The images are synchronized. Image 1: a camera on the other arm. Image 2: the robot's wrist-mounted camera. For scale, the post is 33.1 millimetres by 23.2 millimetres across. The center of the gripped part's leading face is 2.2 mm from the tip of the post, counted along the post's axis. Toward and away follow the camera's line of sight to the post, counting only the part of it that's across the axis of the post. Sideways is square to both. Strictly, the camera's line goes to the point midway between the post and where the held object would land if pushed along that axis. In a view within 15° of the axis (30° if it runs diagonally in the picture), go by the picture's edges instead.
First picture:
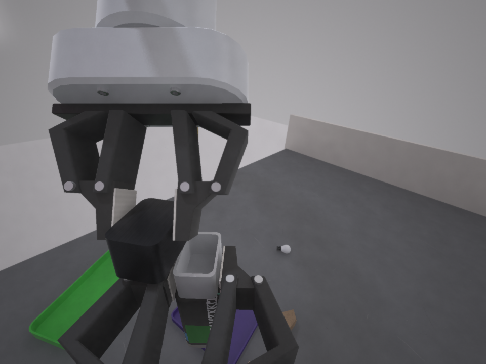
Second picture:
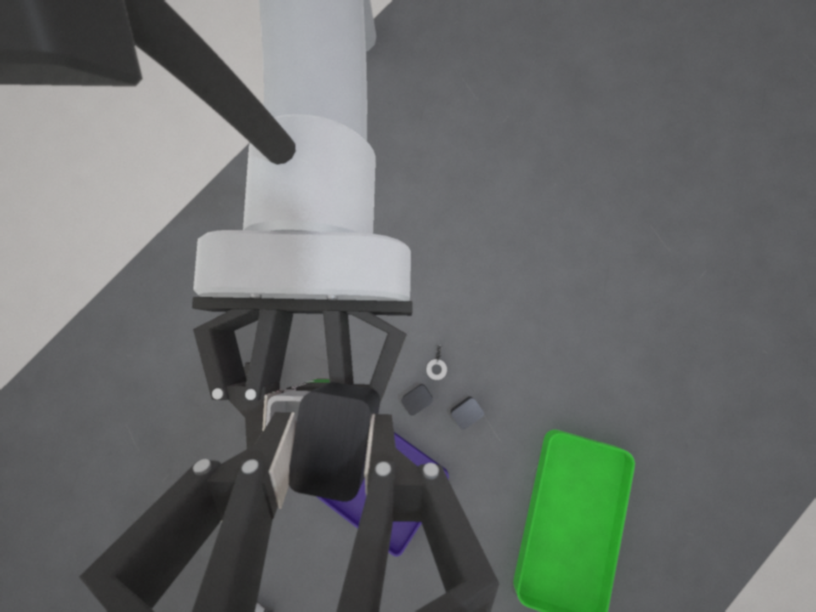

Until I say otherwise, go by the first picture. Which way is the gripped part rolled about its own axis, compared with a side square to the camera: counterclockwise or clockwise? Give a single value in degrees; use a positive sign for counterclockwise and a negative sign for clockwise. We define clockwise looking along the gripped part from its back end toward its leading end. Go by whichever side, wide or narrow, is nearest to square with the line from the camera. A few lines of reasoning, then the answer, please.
Across its leading end, its midline runs from (133, 249) to (177, 257)
Square to the camera, that would run from (128, 260) to (179, 247)
So it's rolled about 35° clockwise
Answer: -35
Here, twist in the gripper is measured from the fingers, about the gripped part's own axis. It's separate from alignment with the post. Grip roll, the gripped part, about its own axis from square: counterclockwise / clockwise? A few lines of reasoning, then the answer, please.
Across its leading end, its midline runs from (133, 249) to (177, 257)
Square in the fingers, that would run from (131, 252) to (178, 255)
So it's rolled about 8° clockwise
Answer: clockwise
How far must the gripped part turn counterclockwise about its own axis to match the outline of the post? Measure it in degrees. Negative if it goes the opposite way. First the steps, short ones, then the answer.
Across its leading end, its midline runs from (133, 249) to (177, 257)
Matched to the post, that would run from (131, 252) to (178, 255)
So it's rolled about 8° clockwise
Answer: 8
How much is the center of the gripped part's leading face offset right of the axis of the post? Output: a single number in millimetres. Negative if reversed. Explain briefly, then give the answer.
Leading end at (155, 253), post at (199, 251)
Gap along the axis ≈ 2.2 mm
Pushed straight on, it lands at (156, 256)
Its miss has a component of 43.4 px left
Scale that way ≈ 1.82 px/mm
Offset = 43.4 / 1.82 = 23.8 mm
Answer: -23.8
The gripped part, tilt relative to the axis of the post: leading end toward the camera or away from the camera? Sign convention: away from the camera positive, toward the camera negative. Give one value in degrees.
-2
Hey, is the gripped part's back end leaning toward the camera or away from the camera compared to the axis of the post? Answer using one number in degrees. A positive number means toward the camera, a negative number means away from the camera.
-2
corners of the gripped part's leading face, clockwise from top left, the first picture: (150, 229), (189, 236), (161, 286), (110, 276)
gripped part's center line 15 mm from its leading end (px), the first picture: (152, 233)
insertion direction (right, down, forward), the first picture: [-0.02, 0.86, 0.51]
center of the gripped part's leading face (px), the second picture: (345, 427)
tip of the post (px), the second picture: (291, 434)
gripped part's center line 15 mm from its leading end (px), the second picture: (336, 437)
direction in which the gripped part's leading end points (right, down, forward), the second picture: [0.07, 0.07, 1.00]
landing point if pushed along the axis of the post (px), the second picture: (346, 425)
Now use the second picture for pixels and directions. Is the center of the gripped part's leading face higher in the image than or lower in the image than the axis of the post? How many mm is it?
3.8 mm higher
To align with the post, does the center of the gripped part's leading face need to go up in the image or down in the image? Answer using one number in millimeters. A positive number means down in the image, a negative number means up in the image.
3.8
